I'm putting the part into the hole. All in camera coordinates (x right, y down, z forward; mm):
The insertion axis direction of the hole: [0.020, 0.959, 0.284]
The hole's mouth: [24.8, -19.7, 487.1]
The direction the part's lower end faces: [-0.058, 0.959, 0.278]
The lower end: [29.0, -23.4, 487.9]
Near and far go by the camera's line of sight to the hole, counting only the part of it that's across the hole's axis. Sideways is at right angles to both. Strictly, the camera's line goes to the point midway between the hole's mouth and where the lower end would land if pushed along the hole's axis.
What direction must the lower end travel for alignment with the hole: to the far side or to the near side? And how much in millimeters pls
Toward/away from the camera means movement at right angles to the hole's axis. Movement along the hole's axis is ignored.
near side, 2 mm
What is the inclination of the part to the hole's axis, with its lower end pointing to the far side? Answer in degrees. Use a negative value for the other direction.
-1
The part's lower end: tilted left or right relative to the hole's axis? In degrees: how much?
left, 4°
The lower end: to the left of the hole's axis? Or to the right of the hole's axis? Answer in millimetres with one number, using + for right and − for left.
4
